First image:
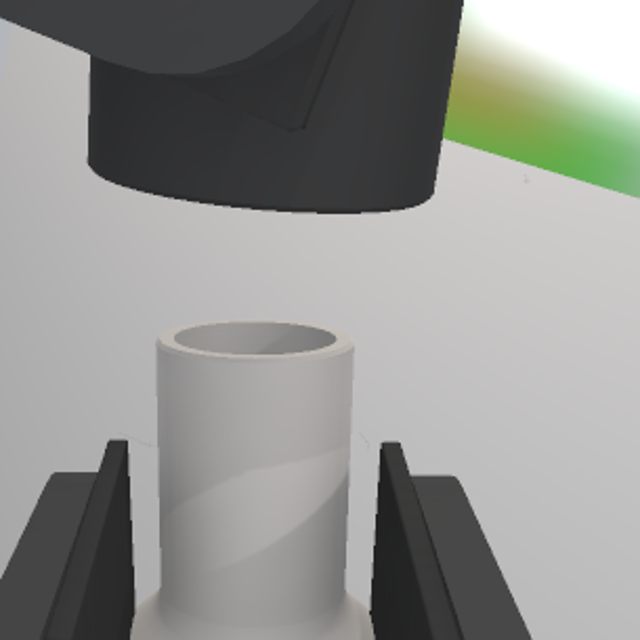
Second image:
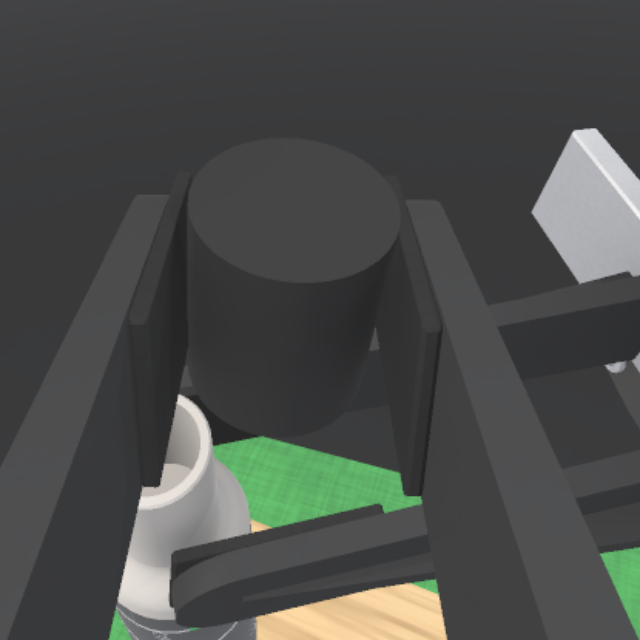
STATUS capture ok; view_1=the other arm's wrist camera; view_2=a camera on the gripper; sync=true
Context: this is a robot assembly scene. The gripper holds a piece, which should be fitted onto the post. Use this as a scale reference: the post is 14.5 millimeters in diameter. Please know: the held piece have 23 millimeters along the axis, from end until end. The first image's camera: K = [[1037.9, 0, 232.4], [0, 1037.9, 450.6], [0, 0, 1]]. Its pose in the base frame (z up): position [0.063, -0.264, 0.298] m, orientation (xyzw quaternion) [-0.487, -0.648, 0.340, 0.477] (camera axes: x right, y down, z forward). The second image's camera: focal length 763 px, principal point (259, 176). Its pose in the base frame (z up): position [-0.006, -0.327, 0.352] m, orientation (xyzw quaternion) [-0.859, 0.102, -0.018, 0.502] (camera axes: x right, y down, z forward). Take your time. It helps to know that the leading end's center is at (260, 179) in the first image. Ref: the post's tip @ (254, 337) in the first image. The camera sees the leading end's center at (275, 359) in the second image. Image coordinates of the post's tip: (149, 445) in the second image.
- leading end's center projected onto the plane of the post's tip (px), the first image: (258, 389)
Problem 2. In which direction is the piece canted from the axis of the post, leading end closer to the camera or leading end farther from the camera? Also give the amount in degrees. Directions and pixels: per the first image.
6 deg farther
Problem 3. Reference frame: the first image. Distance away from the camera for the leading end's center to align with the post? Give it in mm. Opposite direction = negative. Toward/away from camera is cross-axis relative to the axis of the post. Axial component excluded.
15.2
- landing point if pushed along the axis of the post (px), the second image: (274, 411)
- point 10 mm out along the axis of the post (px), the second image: (138, 404)
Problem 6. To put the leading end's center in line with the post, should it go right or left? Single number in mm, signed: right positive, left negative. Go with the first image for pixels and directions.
-0.3
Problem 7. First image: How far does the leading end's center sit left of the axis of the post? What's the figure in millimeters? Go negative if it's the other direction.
-0.3
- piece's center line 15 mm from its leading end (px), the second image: (286, 264)
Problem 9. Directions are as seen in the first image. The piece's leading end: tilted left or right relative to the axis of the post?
left
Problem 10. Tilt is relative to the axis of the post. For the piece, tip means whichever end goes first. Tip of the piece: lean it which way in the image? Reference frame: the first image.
Right
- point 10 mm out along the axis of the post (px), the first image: (256, 196)
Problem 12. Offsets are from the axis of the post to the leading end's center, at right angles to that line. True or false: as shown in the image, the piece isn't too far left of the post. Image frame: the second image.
True
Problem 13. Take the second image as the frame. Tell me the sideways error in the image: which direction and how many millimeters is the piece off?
Right, 15.1 mm
